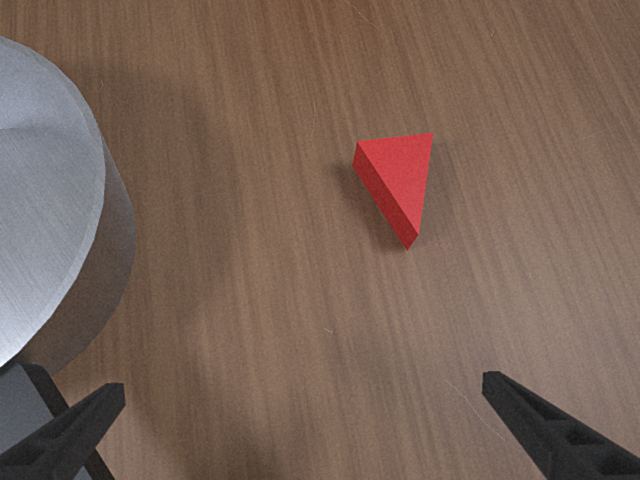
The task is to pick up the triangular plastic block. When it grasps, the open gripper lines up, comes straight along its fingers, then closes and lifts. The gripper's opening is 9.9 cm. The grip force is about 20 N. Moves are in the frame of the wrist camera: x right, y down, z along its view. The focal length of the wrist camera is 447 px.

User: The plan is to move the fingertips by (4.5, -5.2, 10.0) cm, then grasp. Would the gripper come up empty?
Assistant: No.

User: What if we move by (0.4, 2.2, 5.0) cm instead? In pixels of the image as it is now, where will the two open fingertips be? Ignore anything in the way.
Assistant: (192, 405) and (446, 396)

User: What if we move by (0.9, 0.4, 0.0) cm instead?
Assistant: (158, 409) and (513, 397)

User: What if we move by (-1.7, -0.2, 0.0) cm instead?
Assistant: (64, 387) and (422, 376)

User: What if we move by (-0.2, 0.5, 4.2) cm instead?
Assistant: (169, 368) and (435, 360)

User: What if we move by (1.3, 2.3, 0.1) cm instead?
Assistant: (172, 474) and (524, 460)

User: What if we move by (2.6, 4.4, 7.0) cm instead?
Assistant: (255, 439) and (482, 431)

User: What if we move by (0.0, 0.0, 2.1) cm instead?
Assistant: (154, 370) and (458, 361)
